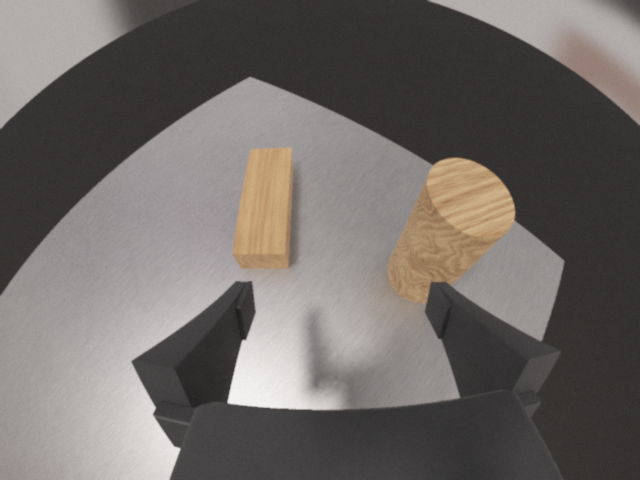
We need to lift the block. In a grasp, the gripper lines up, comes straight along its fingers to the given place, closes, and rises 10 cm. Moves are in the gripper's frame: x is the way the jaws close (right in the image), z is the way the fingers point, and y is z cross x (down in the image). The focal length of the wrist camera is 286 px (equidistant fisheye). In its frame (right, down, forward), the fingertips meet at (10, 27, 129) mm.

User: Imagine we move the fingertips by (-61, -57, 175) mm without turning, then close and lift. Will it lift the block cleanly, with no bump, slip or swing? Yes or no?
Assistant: Yes

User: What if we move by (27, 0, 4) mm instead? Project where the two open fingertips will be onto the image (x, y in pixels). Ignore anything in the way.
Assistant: (312, 294) and (471, 290)

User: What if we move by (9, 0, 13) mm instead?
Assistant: (276, 283) and (434, 283)

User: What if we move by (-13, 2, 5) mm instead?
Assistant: (231, 294) and (398, 296)

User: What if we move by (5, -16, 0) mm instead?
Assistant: (261, 265) and (442, 266)

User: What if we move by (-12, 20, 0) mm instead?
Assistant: (235, 329) and (397, 331)

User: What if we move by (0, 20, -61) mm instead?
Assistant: (229, 433) and (460, 426)

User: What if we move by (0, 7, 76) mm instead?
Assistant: (278, 248) and (392, 248)
